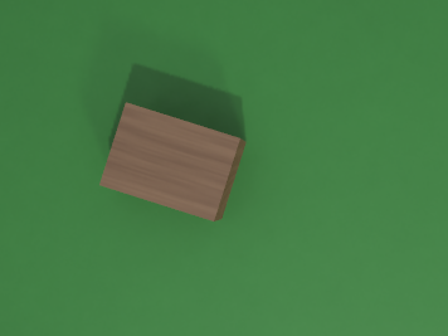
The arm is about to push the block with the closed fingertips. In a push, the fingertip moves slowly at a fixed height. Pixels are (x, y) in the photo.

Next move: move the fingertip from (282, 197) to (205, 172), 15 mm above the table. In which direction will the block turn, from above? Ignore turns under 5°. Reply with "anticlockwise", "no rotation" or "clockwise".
no rotation
